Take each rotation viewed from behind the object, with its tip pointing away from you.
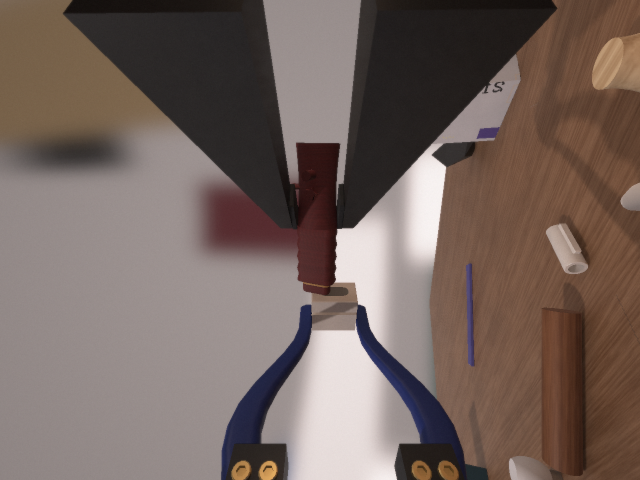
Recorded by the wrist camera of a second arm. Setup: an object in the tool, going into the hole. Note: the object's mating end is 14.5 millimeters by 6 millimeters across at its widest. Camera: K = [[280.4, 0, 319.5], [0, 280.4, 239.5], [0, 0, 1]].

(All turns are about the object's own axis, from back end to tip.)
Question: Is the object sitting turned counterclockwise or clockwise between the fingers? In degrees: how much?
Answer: 19.5° clockwise
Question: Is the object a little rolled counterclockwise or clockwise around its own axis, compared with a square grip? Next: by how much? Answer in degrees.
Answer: 19.5° clockwise
